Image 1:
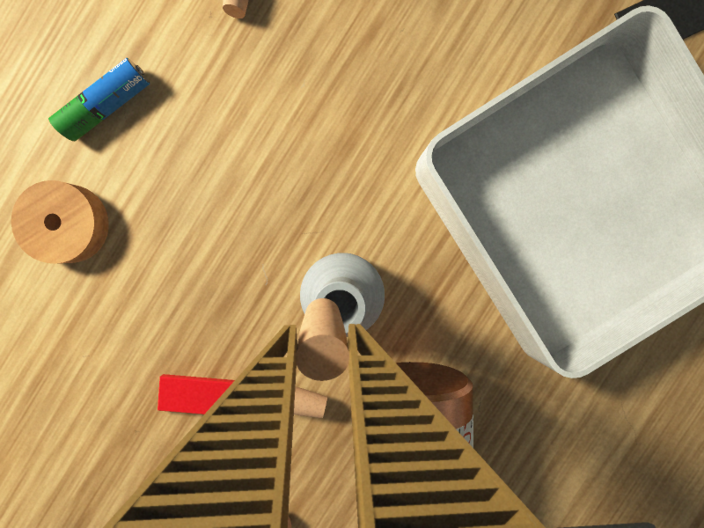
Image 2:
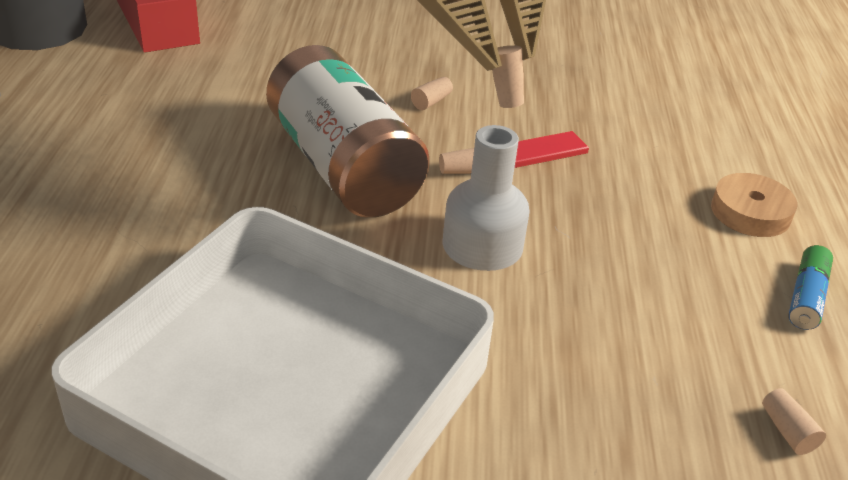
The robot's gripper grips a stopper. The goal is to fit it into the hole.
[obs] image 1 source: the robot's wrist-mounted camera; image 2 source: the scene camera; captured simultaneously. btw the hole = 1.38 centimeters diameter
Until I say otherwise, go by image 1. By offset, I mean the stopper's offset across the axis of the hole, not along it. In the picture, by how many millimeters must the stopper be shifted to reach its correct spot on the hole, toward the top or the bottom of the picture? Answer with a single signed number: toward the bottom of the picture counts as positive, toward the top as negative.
+0.8 mm
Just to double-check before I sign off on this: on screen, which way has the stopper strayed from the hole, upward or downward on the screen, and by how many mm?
Upward, 0.8 mm
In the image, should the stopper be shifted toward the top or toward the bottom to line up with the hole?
Toward the bottom
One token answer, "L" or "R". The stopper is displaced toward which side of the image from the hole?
L
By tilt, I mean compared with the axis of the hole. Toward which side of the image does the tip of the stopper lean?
Left
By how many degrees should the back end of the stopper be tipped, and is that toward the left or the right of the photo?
4.3°, toward the left.
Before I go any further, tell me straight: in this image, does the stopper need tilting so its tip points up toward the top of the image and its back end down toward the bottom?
No
